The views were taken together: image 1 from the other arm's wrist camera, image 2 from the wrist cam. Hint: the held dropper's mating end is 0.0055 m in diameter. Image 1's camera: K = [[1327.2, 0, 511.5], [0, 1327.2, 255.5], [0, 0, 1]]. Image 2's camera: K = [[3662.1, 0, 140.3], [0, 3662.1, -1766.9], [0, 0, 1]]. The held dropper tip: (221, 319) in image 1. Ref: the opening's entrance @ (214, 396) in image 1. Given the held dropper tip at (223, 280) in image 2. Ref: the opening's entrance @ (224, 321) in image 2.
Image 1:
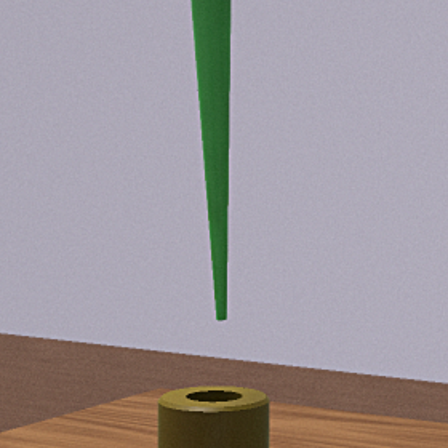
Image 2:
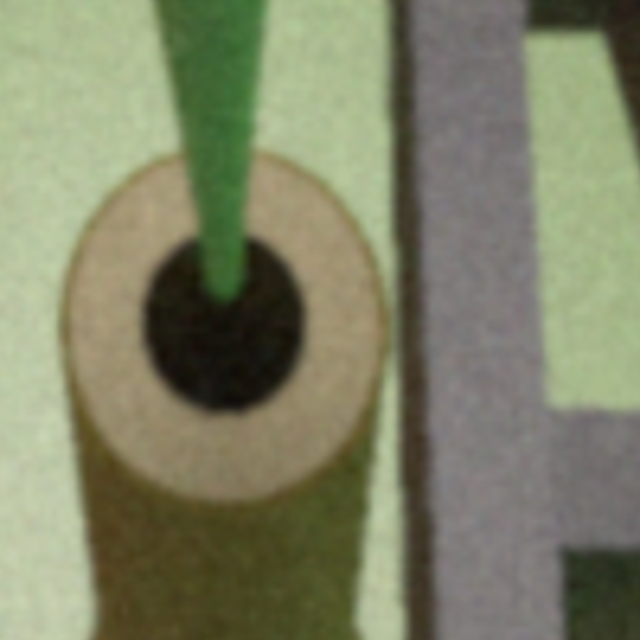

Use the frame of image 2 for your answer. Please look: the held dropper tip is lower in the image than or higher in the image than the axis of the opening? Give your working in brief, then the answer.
Tip at (223, 280), opening at (224, 321)
Gap along the axis ≈ 8.4 mm
Pushed straight in, it lands at (224, 345)
Its miss has a component of 24.8 px down in the image
Scale that way ≈ 31.5 px/mm
Offset = 24.8 / 31.5 = 0.8 mm
Answer: lower
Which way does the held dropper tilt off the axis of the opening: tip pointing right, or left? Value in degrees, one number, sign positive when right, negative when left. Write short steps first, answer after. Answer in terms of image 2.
Tip at (223, 280)
20 mm back along its center line: (213, 64)
If it were straight, that would be at (222, 95)
The difference has a component of 8.7 px left
At about 33.39 px/mm, that's 8.7 / 33.39 = 0.3 mm
Its back end leans asin(0.3 / 20) = 1° that way, so its tip points right
Answer: 1
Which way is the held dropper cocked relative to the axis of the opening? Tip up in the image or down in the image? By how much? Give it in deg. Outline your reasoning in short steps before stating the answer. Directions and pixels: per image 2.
Tip at (223, 280)
20 mm back along its center line: (213, 64)
If it were straight, that would be at (222, 95)
The difference has a component of 30.9 px up in the image
At about 35.87 px/mm, that's 30.9 / 35.87 = 0.9 mm
Its back end leans asin(0.9 / 20) = 3° that way, so its tip points down in the image
Answer: 3 deg down
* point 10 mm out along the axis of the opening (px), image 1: (215, 304)
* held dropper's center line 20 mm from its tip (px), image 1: (215, 133)
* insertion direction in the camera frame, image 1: [-0.03, 0.99, 0.10]
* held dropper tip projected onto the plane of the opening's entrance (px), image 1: (220, 396)
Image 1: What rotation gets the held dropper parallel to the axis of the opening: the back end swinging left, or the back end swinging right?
right
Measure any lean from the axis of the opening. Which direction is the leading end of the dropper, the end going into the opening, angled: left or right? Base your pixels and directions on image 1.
right
